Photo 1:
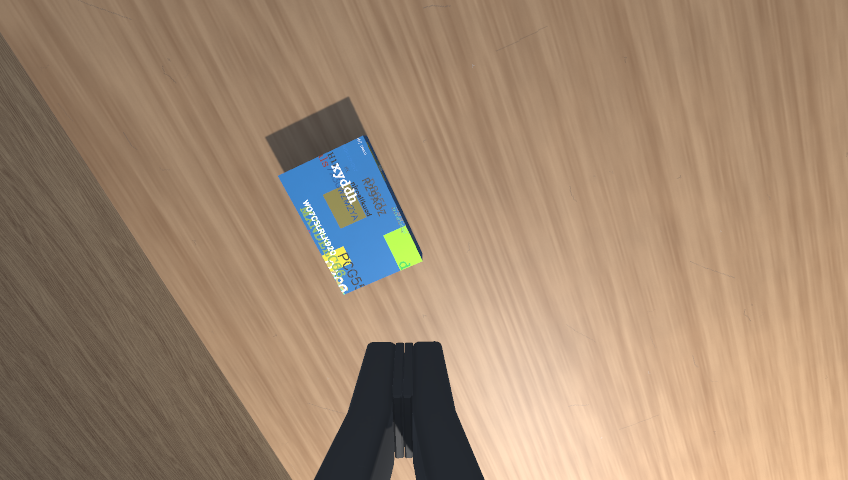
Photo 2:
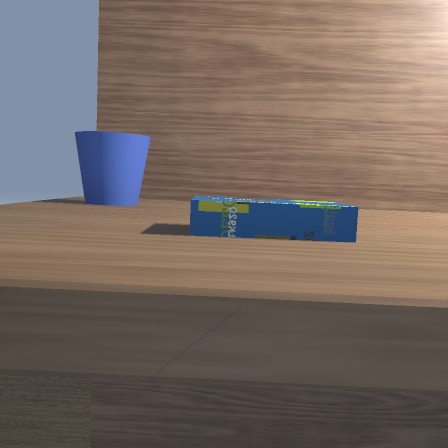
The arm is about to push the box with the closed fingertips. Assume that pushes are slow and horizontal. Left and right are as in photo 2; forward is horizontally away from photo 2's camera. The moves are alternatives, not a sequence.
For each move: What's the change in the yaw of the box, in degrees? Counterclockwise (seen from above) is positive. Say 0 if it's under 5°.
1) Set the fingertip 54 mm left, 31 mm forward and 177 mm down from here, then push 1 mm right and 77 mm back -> 44
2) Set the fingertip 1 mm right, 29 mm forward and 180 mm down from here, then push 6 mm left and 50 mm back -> -24
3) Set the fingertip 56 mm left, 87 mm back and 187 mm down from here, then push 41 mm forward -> -29
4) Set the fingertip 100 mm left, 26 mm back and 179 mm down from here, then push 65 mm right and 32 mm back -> 22
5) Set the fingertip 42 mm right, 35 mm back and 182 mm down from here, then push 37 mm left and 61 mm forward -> 27
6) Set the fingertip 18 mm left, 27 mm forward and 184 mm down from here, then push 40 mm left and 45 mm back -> 29
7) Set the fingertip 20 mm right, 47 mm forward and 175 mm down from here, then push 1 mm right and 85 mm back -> -37
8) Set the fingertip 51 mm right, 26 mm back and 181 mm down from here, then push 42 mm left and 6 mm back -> 0
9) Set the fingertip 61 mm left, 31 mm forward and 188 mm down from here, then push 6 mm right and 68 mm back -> 37
